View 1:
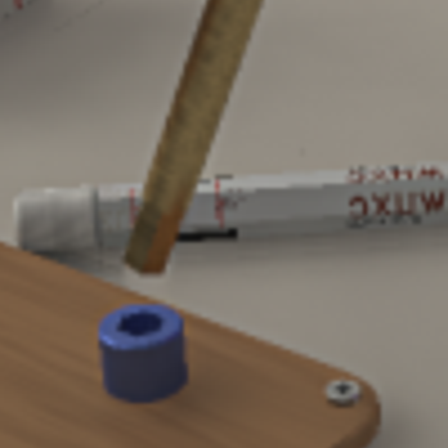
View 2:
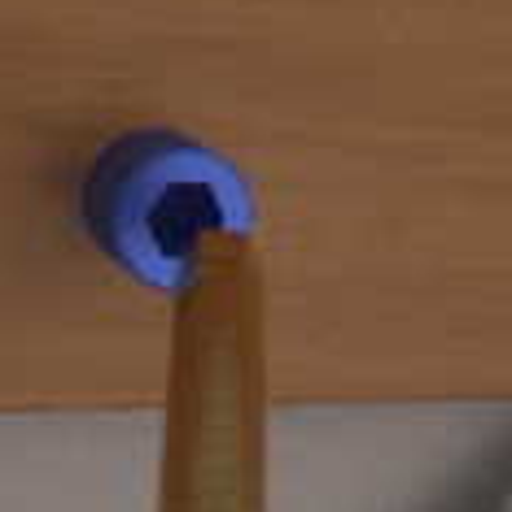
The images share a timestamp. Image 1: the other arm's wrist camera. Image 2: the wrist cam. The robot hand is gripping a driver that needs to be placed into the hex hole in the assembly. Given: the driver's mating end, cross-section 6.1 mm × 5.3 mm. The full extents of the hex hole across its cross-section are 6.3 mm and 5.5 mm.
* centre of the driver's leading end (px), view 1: (143, 263)
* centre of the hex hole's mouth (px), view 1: (140, 323)
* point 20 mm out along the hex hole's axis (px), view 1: (126, 180)
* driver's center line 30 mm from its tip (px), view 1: (214, 60)
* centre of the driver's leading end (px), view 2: (221, 265)
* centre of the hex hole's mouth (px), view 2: (186, 220)
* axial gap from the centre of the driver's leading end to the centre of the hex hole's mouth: 8.0 mm
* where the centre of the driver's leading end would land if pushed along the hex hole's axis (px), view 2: (182, 240)
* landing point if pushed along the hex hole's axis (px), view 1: (148, 319)
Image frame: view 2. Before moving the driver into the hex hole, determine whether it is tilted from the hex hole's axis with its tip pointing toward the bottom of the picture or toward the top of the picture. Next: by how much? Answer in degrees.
up, 6 deg
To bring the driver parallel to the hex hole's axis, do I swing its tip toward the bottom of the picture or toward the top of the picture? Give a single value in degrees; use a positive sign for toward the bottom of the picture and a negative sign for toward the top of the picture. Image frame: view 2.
+6
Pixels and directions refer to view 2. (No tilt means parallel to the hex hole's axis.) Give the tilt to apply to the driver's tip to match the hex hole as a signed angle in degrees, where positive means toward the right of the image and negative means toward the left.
-21°
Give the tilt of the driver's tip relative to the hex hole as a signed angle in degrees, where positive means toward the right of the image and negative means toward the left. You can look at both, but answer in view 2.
+21°
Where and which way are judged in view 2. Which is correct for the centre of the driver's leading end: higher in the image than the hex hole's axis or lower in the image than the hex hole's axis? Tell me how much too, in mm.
lower, 1.4 mm
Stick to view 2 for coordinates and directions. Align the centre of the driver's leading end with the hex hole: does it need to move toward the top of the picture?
yes
